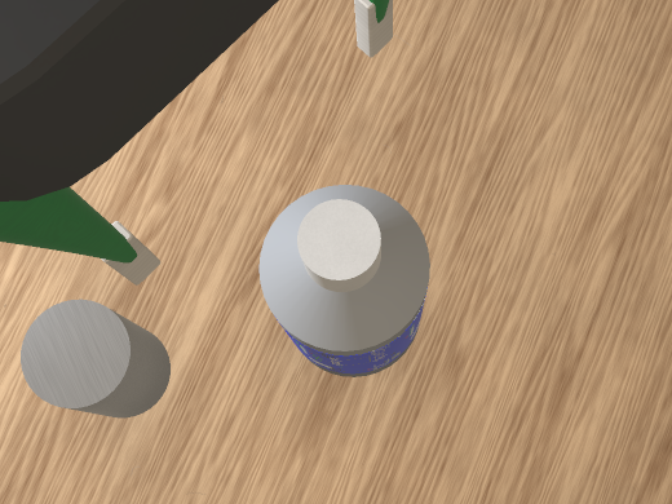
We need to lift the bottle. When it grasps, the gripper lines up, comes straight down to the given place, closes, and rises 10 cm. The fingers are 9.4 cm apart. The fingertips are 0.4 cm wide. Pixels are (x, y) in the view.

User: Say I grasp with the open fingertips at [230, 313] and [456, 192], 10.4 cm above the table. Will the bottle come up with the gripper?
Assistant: Yes
